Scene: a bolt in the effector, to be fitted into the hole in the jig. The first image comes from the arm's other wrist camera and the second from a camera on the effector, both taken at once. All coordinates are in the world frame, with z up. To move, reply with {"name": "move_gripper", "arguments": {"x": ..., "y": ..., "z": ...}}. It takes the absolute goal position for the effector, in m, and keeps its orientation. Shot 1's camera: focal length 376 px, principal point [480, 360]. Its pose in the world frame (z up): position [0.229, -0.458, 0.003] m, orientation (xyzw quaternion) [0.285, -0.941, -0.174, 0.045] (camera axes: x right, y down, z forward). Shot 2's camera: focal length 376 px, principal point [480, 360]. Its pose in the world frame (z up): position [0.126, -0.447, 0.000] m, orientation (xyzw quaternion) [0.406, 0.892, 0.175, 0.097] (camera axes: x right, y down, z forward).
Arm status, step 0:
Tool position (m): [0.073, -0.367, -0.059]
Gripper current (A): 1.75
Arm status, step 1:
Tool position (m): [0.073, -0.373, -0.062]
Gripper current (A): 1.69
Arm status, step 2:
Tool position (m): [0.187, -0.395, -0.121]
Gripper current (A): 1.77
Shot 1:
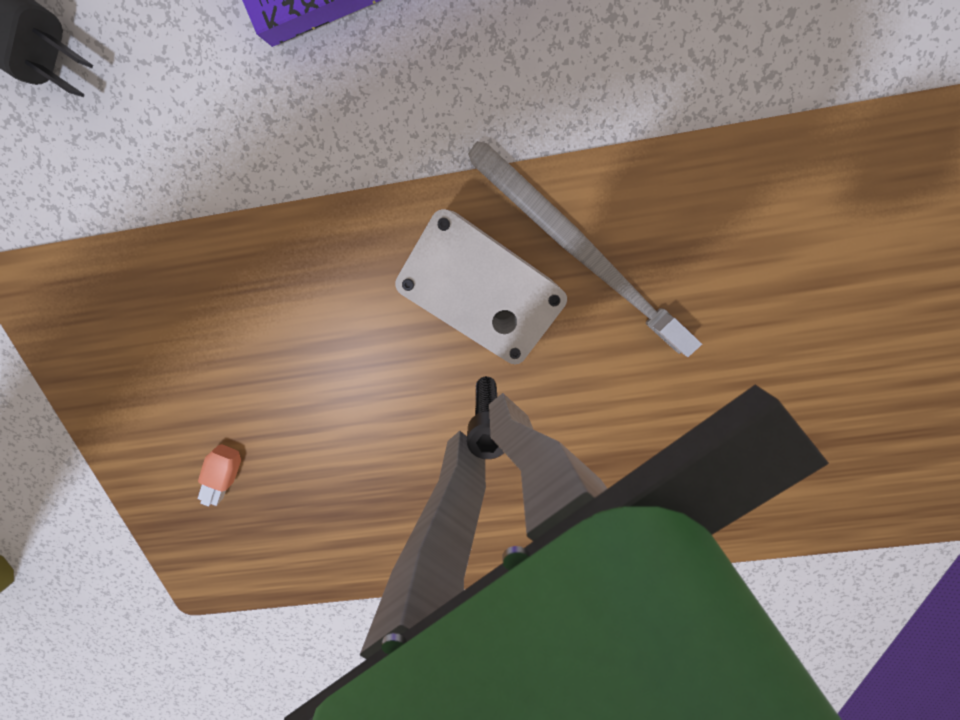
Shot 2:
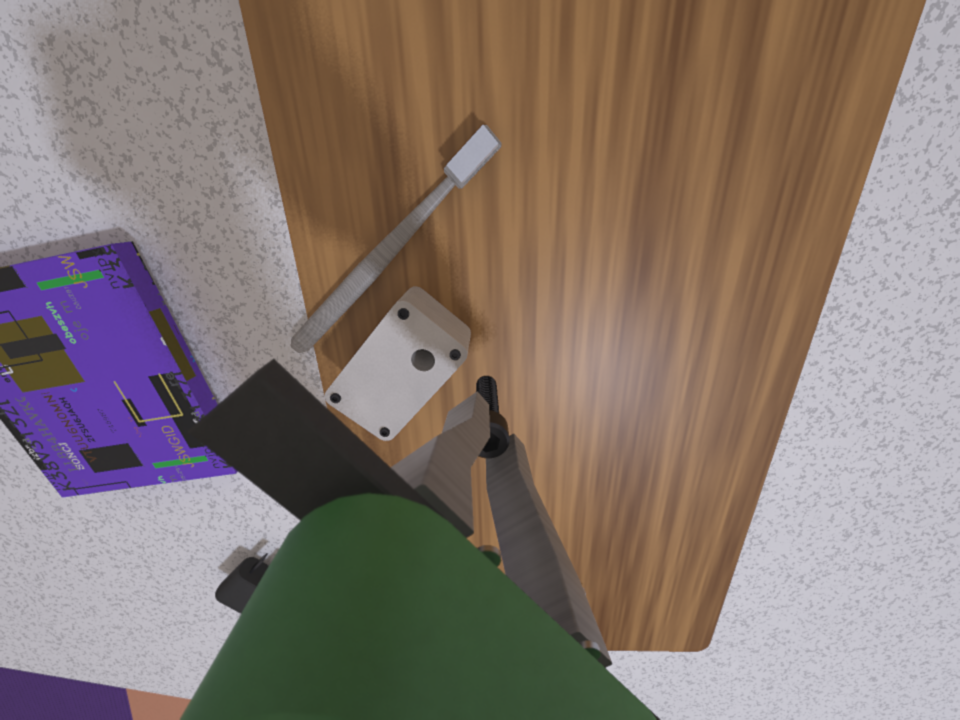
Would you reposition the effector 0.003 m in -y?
{"name": "move_gripper", "arguments": {"x": 0.187, "y": -0.398, "z": -0.121}}
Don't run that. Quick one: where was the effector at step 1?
[0.073, -0.373, -0.062]
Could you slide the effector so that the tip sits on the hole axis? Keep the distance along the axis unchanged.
{"name": "move_gripper", "arguments": {"x": 0.197, "y": -0.425, "z": -0.121}}
